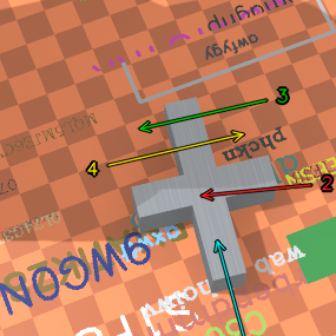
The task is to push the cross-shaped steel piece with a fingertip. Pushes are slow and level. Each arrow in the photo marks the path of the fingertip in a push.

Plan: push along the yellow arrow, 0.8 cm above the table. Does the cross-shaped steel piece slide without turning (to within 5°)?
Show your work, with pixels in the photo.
The push goes from (108, 165) to (242, 134).
In the photo, it goes mostly right.
The center of mass is at (203, 194).
The push's line passes above the center of mass.
Pushing right, above the center of mass, turns it clockwise.
Answer: No.
